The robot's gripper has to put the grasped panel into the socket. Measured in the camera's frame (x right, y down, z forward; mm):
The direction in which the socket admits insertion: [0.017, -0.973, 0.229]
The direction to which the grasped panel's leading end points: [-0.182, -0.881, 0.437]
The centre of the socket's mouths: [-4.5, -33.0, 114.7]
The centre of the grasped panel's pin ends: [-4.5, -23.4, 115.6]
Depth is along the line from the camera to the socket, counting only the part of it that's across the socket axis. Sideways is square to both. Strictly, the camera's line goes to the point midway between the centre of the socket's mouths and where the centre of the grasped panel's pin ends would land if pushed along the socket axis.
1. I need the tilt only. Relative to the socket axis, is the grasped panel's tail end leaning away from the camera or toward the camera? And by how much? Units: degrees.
toward, 14°
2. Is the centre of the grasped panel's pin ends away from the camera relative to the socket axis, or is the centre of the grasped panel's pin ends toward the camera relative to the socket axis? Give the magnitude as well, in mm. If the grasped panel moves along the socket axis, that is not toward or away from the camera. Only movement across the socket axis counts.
away, 3 mm
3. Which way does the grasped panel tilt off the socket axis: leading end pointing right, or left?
left
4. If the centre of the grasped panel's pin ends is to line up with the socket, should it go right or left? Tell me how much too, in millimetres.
0 mm
